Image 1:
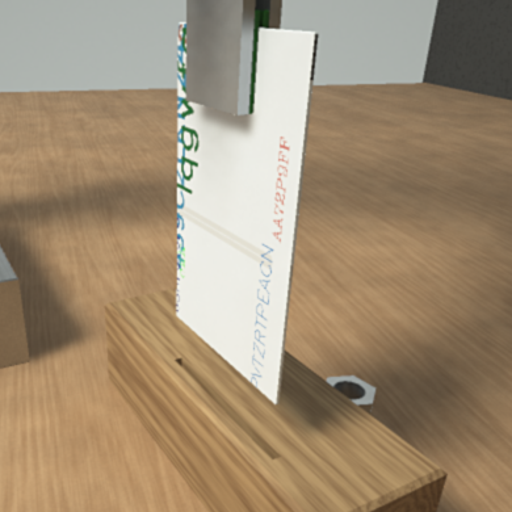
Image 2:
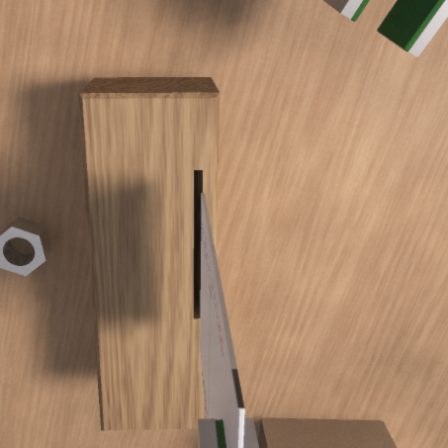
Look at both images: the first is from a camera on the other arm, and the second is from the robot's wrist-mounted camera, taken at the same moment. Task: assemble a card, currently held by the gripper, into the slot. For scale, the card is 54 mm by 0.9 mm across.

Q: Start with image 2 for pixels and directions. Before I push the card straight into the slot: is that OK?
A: Yes. It's lined up and straight, so guide it straight in.
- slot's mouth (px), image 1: (221, 402)
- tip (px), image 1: (221, 354)
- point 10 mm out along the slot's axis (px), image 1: (223, 375)
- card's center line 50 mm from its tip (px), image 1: (229, 186)
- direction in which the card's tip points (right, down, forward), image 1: [-0.01, 0.88, 0.47]
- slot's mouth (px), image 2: (197, 248)
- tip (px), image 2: (202, 274)
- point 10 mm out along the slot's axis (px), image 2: (199, 261)
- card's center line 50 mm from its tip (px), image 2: (215, 386)
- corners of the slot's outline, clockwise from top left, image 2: (193, 169), (203, 169), (201, 318), (193, 318)
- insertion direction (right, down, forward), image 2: [-0.02, -0.32, 0.95]
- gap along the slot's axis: 16.8 mm
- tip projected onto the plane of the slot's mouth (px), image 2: (199, 249)
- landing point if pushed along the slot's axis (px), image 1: (219, 401)
